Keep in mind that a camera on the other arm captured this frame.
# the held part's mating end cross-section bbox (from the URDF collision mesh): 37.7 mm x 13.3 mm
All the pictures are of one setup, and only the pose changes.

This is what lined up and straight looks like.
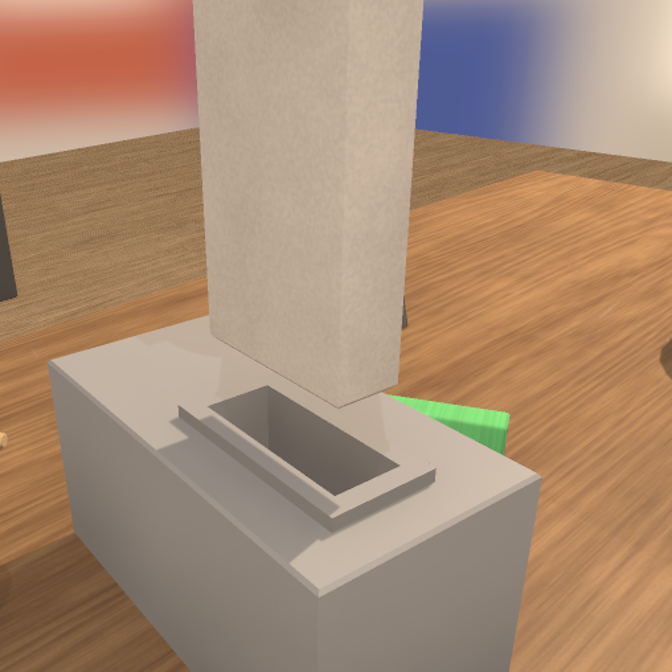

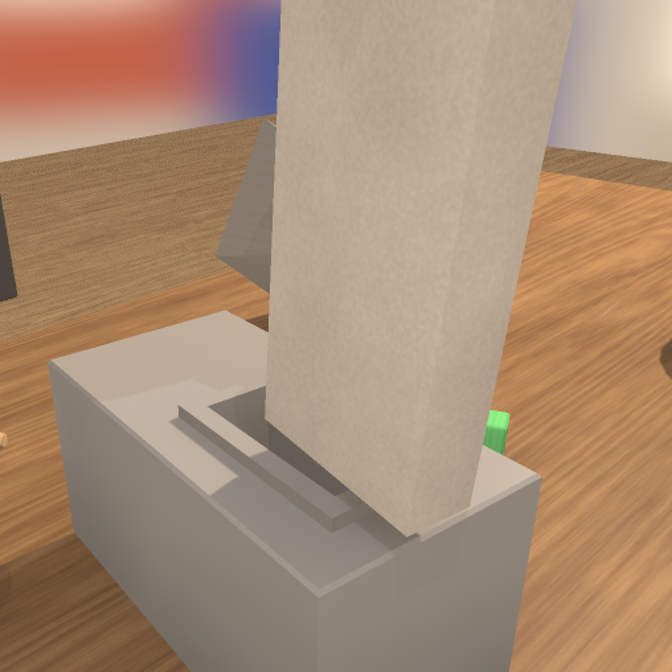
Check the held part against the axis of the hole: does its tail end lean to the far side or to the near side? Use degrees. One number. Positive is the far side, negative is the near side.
-3

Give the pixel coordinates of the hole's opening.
(297, 433)

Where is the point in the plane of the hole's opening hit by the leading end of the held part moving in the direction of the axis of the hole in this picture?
(358, 480)

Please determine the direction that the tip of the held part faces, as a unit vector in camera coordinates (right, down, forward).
[-0.02, 0.86, 0.51]

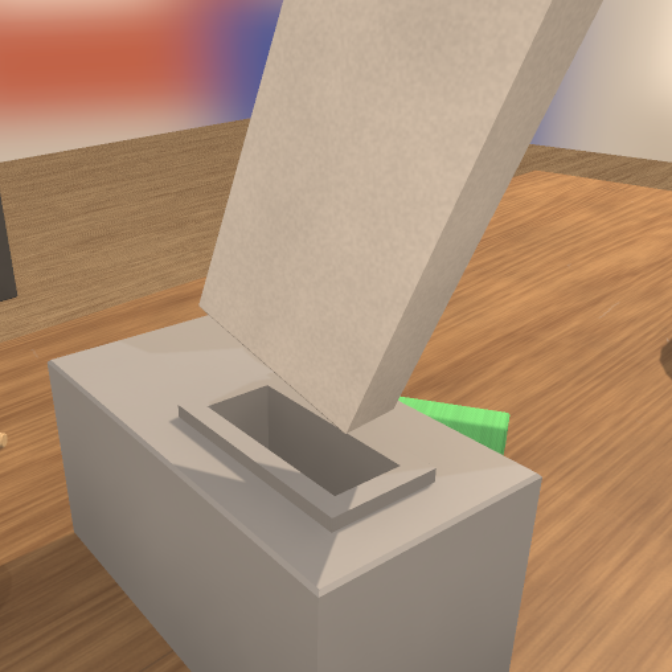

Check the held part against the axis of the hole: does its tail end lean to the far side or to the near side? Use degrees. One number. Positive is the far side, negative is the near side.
-11

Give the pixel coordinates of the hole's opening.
(297, 433)

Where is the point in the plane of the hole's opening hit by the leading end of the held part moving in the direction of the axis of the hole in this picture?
(291, 439)

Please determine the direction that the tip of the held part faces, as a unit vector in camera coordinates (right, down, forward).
[-0.26, 0.75, 0.61]

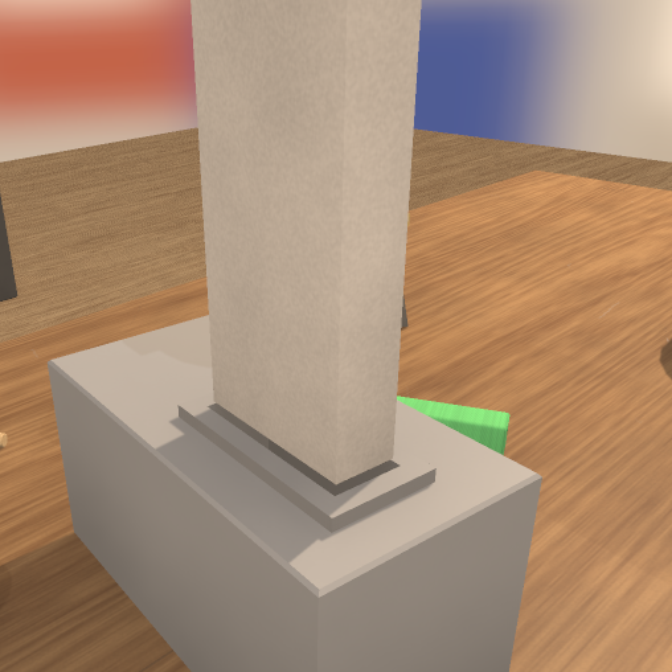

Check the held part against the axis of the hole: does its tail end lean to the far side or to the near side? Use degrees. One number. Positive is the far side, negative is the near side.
0

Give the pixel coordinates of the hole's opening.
(297, 433)

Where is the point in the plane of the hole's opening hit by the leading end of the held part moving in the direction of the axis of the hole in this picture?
(297, 434)

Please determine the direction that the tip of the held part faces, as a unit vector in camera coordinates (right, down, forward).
[0.03, 0.89, 0.46]

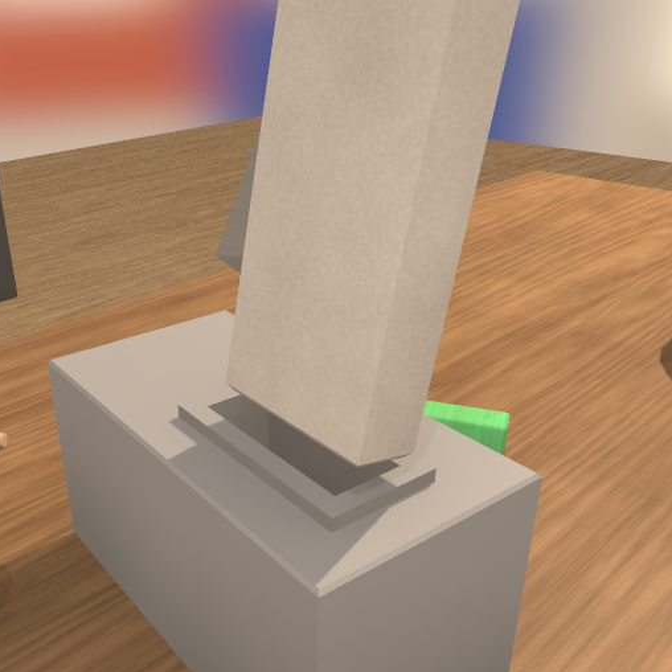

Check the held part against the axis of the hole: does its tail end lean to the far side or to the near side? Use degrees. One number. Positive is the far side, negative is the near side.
+7

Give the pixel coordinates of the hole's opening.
(297, 433)

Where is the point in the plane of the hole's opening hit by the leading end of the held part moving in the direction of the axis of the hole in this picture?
(311, 443)

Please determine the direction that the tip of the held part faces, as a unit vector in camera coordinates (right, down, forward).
[-0.14, 0.93, 0.35]
